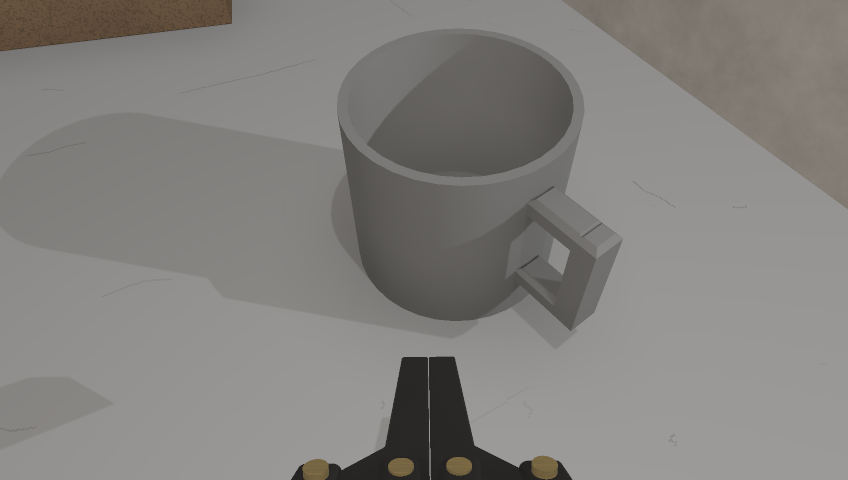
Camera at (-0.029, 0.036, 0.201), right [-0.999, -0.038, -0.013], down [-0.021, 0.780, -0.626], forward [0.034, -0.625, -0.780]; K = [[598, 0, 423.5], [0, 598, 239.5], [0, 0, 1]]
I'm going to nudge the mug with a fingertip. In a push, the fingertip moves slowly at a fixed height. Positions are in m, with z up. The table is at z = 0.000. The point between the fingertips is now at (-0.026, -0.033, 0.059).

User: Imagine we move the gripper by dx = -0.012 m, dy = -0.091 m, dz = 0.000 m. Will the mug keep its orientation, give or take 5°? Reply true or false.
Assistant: true

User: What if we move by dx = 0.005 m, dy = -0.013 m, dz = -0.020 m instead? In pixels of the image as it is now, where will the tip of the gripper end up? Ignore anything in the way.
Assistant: (412, 365)

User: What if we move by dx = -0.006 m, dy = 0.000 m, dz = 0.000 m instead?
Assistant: (450, 376)

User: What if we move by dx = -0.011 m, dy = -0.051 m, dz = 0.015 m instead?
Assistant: (473, 191)

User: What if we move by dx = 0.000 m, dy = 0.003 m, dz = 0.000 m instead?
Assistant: (428, 388)
